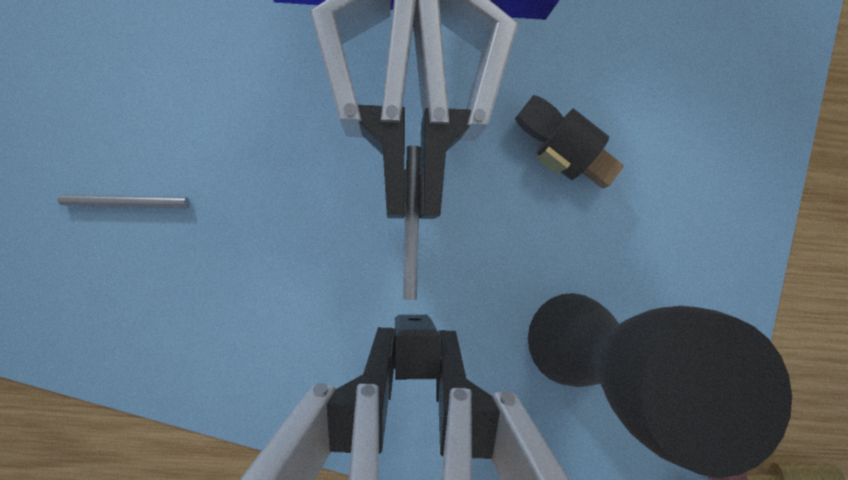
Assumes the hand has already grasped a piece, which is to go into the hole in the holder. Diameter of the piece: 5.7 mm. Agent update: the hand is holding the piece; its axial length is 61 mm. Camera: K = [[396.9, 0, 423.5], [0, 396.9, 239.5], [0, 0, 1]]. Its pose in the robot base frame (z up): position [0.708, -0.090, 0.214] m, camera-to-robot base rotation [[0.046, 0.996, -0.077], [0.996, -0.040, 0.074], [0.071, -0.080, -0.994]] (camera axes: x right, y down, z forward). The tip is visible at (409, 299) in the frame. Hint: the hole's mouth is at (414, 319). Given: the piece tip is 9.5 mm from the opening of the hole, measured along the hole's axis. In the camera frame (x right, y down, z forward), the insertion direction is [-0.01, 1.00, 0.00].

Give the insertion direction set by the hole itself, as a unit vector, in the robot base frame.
[1.00, -0.05, -0.08]
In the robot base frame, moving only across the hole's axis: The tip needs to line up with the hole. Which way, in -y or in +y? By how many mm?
2.5 mm +y
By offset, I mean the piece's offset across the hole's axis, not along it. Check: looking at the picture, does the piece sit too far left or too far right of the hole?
Too far left
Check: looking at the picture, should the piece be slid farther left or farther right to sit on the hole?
Farther right
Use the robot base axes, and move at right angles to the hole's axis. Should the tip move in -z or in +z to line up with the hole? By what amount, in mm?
7.4 mm -z
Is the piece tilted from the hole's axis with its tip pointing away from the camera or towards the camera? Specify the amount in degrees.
0°
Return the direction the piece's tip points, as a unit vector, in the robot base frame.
[0.99, -0.07, -0.09]
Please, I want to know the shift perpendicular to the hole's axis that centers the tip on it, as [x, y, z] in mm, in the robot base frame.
[-0.4, 2.5, -7.4]
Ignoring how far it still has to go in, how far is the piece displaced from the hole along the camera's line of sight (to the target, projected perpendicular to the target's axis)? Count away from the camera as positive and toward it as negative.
-7.5 mm
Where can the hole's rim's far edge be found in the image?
(414, 317)
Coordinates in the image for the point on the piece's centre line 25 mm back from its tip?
(411, 236)
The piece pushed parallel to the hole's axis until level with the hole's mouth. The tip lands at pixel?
(409, 323)
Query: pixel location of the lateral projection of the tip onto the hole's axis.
(415, 296)
